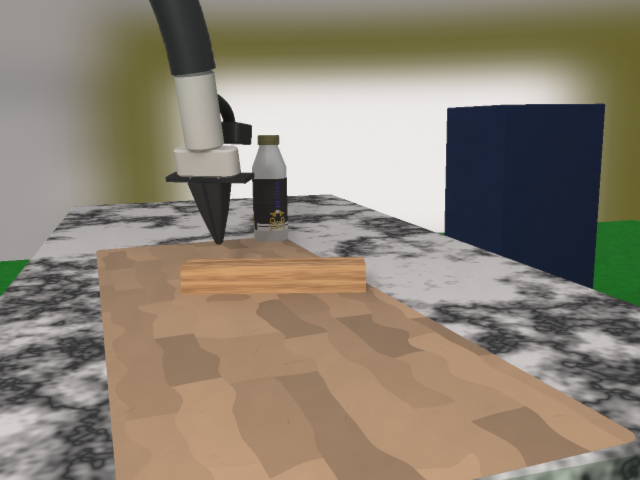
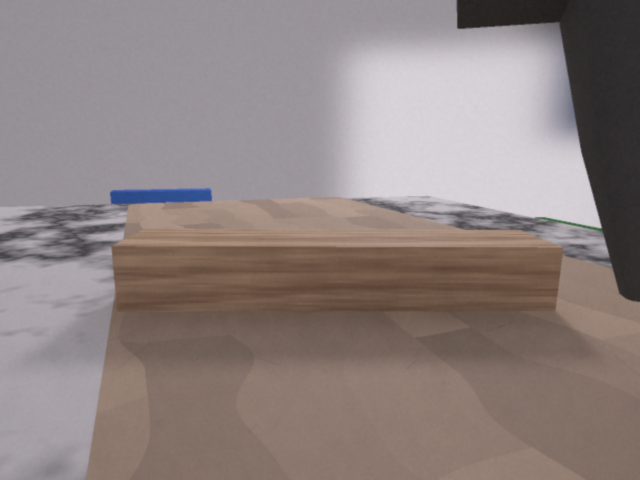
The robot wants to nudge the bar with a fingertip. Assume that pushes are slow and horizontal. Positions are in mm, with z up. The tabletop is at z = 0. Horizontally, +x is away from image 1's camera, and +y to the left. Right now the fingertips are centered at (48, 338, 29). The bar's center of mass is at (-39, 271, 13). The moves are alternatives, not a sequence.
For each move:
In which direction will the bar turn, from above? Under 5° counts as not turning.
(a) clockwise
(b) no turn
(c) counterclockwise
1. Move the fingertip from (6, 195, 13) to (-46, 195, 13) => a
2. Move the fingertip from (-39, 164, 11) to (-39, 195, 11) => b
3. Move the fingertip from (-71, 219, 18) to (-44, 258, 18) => c
